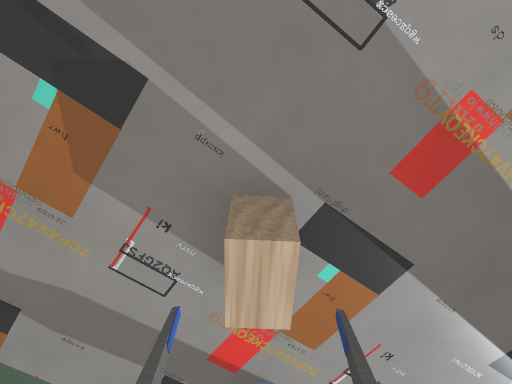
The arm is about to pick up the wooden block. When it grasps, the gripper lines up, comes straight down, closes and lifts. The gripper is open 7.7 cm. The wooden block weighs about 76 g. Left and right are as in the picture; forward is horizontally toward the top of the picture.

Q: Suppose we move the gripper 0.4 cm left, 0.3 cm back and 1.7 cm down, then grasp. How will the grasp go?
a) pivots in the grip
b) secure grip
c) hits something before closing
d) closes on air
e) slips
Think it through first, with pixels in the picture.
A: Open fingertips: (180, 291) and (321, 293)
Their height above the table: 5.5 cm
Way in: clear.
Between the pads: nothing. They close 0.3 cm short of it.
Answer: d
